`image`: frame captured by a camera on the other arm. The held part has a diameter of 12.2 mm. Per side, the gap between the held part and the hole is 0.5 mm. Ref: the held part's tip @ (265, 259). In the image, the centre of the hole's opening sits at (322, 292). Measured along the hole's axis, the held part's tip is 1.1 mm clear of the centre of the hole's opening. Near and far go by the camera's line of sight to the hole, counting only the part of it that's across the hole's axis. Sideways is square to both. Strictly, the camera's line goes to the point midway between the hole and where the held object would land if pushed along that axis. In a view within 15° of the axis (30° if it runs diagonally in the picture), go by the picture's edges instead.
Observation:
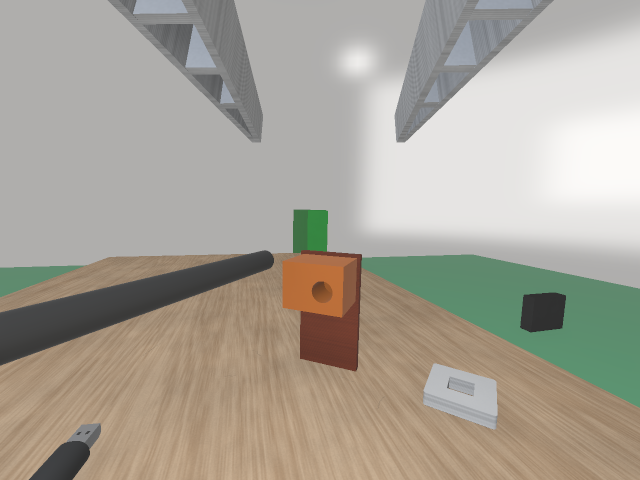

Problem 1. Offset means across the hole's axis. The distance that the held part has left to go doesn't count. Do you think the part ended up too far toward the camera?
No
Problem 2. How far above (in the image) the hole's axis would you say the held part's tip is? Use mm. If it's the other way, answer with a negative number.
32.1
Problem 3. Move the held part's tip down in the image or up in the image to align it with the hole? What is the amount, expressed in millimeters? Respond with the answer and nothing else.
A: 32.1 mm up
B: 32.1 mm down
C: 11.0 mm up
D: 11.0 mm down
B
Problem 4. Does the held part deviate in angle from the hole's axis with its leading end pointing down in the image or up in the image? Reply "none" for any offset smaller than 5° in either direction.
none
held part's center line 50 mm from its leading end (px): (206, 277)
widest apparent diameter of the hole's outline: 23 px
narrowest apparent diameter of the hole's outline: 20 px
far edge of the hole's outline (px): (312, 296)
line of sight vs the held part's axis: 34°
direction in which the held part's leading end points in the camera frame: [0.36, -0.09, 0.93]
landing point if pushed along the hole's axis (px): (266, 259)
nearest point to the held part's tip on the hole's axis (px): (321, 292)
